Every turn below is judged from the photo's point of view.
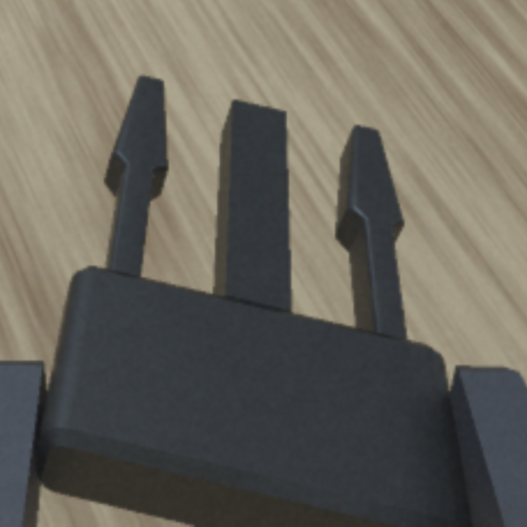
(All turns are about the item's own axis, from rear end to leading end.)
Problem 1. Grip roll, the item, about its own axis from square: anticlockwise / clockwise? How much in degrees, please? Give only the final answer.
12 degrees clockwise
